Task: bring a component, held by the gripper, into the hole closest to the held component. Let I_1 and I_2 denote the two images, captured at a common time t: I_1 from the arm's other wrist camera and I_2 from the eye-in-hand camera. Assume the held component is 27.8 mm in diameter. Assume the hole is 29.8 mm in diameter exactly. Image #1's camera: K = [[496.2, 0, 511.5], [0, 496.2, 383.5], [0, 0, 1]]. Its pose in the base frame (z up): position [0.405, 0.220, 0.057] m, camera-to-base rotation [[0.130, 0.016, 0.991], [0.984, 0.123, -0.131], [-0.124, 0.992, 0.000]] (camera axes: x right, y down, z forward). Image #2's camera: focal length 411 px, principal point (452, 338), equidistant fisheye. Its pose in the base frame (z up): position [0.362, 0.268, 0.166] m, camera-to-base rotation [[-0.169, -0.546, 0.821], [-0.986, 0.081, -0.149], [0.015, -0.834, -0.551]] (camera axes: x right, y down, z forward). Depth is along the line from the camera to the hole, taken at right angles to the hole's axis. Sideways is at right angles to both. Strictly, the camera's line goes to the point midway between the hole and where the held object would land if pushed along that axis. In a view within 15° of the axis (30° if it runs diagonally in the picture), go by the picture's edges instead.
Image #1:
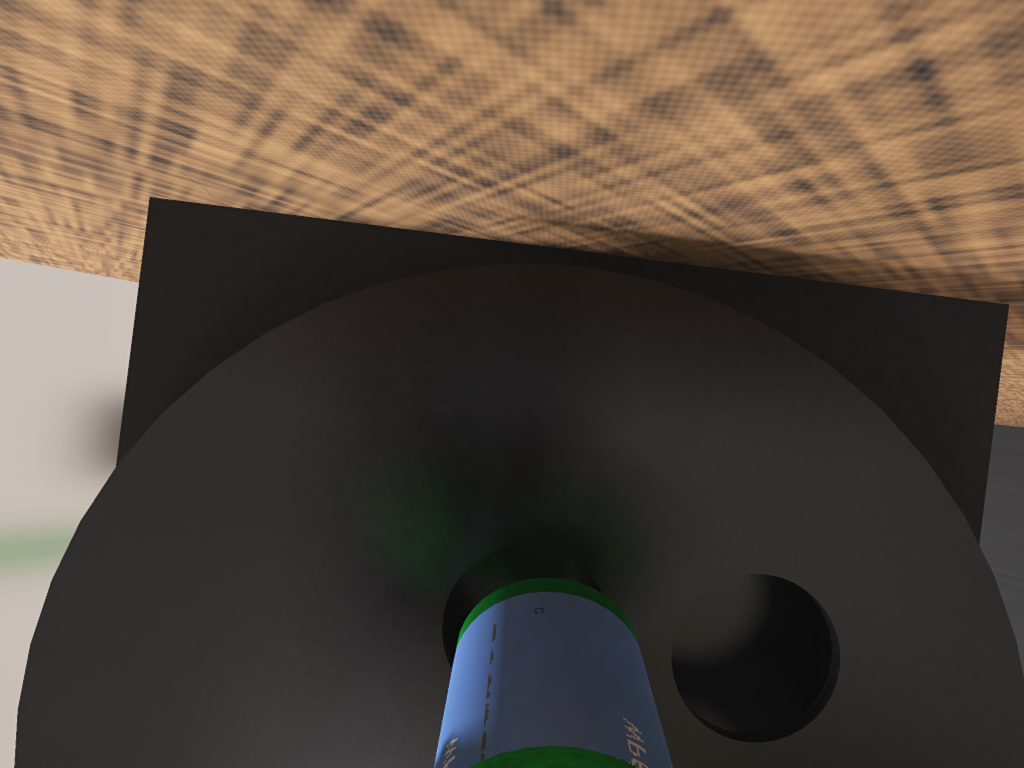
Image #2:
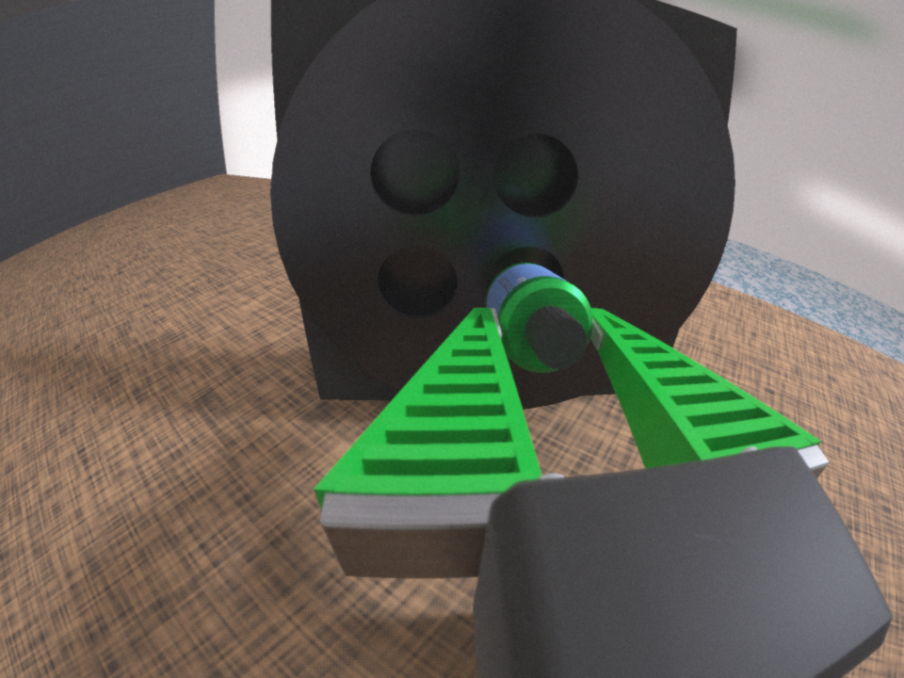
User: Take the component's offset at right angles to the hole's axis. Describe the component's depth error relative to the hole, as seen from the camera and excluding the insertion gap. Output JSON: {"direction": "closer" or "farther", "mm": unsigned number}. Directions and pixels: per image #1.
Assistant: {"direction": "closer", "mm": 1.6}
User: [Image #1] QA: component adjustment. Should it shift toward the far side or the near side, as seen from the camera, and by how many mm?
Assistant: Far side, 1.6 mm
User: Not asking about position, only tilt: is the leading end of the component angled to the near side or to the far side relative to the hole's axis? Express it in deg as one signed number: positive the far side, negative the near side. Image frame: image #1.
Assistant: -14
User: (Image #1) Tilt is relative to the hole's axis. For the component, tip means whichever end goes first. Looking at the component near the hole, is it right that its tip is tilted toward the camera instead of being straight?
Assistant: Yes
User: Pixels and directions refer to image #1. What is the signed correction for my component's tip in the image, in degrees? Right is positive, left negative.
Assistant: -3°
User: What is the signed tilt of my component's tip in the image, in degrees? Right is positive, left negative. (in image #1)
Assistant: 3°
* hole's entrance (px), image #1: (526, 629)
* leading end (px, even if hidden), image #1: (546, 646)
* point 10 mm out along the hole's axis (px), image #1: (528, 661)
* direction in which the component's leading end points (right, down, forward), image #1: [0.03, -0.25, 0.97]
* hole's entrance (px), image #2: (526, 283)
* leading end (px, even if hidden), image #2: (523, 300)
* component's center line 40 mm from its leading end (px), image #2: (554, 335)
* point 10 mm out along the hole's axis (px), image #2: (531, 296)
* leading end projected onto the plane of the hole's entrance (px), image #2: (518, 289)
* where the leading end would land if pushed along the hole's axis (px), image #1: (543, 618)
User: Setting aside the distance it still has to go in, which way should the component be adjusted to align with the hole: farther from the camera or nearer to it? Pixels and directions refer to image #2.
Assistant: Nearer
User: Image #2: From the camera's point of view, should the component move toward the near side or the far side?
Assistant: Toward the near side.
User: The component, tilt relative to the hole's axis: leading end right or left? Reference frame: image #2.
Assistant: left
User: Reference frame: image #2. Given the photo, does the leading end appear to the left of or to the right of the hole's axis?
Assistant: left
